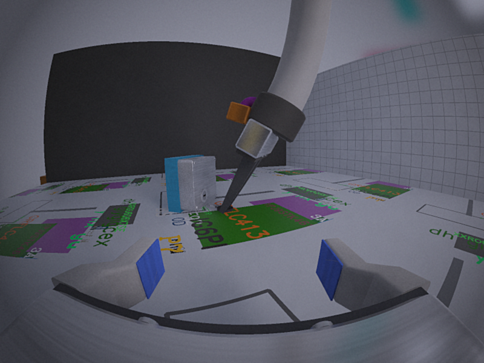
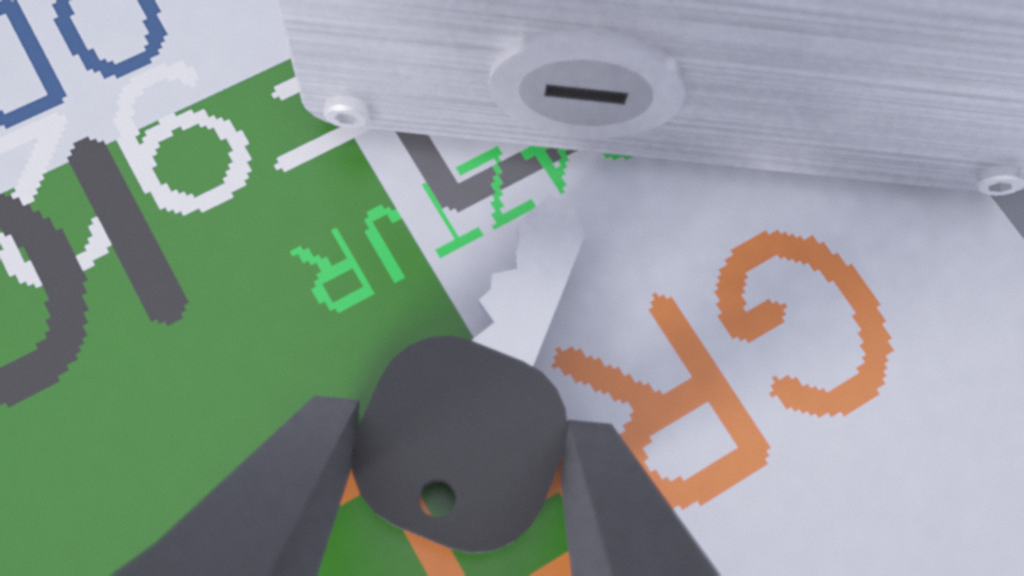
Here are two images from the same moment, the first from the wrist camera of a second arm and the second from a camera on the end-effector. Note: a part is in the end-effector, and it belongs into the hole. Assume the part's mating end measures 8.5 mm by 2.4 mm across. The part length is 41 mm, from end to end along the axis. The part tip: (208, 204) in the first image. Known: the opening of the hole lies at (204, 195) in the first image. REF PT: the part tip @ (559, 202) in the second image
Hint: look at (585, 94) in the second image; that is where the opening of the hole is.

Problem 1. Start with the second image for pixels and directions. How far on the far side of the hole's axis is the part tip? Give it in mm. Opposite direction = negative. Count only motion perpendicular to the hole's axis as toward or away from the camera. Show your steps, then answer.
The second image: tip at (559, 202), hole at (585, 94)
The first image: tip at (208, 204), hole at (204, 195)
Let g be the gap along the axis, d the offset away from the second image's camera, and s the offset to the right in the second image
s ≈ -2.1 mm
In the second image it looks 12.7 mm out along the axis: 0.88 g + 0.48 d = 12.7
In the first image it looks 13.7 mm across the axis (down is positive): 0.94 d - 0.34 s = 13.7
Solving: g = 6.9 mm, d = 13.8 mm
Answer: 13.8
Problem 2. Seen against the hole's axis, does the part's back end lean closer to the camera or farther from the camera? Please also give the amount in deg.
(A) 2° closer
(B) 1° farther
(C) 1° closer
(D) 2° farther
D
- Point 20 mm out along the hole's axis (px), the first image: (216, 196)
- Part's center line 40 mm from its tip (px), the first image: (230, 209)
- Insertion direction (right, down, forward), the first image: [-0.98, -0.02, 0.21]
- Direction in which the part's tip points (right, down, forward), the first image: [-0.88, -0.12, 0.47]
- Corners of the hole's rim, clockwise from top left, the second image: (546, 83), (628, 92), (624, 104), (543, 95)
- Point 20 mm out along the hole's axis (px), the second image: (573, 268)
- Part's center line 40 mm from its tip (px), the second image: (426, 525)
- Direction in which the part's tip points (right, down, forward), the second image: [0.37, -0.89, 0.27]
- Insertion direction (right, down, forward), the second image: [0.08, -0.94, 0.33]
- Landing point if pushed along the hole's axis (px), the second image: (563, 149)
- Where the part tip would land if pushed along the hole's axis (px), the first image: (204, 204)
